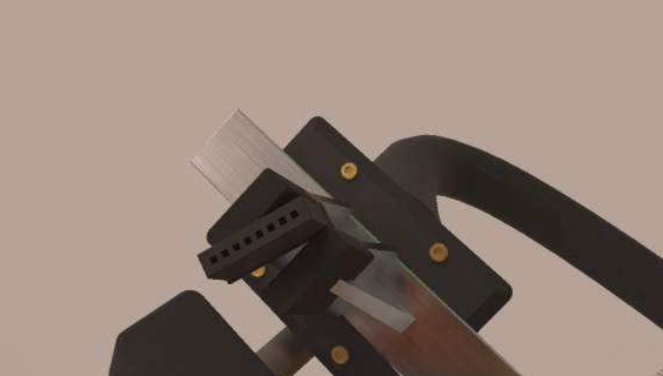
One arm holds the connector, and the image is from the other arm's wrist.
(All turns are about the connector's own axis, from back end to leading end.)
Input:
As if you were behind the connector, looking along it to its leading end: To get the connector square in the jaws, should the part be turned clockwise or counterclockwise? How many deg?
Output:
Clockwise, 18°
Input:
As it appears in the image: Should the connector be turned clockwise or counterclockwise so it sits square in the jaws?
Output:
Counterclockwise
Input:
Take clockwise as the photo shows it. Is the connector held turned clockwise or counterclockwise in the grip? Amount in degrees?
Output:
Clockwise, 18°
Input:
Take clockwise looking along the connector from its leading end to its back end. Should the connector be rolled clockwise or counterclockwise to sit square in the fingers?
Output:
Counterclockwise
